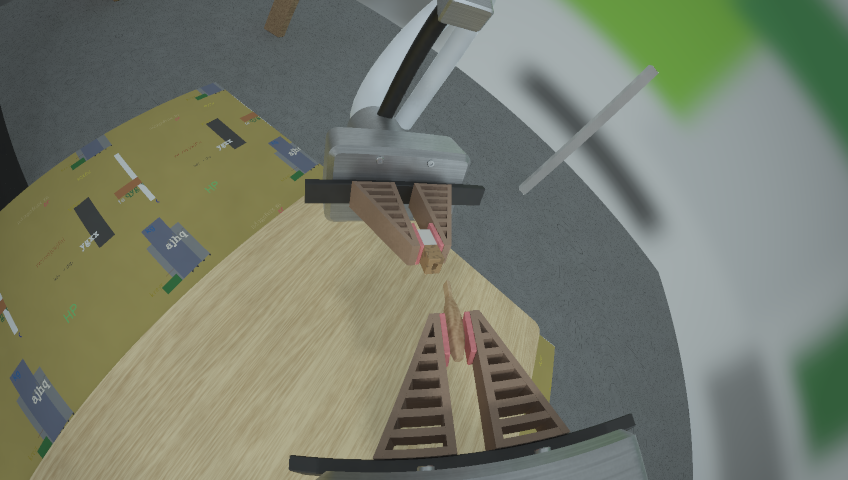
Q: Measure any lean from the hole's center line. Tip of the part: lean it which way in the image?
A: Left

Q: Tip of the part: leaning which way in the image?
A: Right

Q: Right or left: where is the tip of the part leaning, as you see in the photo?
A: right

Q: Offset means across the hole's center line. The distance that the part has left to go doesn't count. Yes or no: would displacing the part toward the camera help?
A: Yes

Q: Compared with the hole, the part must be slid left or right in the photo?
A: Left
